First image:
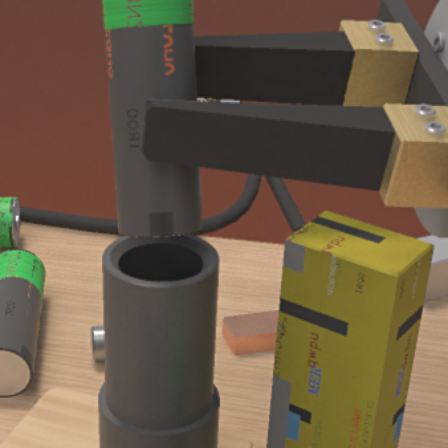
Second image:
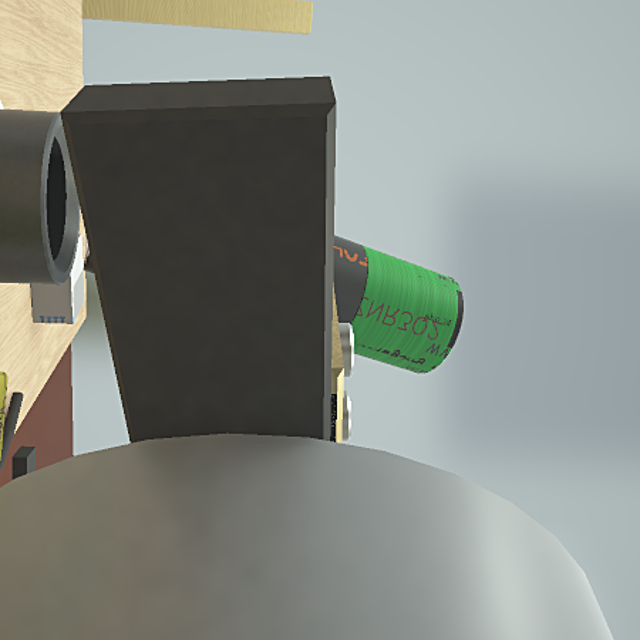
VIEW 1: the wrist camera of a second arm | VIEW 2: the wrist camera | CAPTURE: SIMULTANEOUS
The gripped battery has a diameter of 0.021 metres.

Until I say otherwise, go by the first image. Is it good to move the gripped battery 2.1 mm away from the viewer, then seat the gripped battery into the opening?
No. That move goes the wrong way. Tilt the gripped battery's back end 4° to the right and 19° toward the viewer, pivoting on its tip. Move the gripped battery 2.1 mm toward the viewer. Then slide it straight in.
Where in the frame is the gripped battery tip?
(160, 231)
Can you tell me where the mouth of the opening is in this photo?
(160, 256)
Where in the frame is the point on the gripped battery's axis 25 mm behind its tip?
(154, 128)
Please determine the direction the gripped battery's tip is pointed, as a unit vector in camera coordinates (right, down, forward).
[0.06, 0.96, 0.28]
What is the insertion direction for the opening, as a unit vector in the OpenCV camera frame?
[0.00, 0.81, 0.58]
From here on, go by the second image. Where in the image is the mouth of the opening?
(64, 200)
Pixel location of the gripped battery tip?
(100, 213)
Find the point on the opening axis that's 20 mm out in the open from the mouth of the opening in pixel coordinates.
(180, 205)
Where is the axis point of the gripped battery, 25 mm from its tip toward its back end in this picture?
(231, 257)
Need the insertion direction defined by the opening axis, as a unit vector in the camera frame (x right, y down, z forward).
[-1.00, -0.04, -0.09]
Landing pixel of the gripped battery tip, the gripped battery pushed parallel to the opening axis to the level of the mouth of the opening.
(65, 211)
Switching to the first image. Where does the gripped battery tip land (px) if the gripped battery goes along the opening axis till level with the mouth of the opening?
(160, 252)
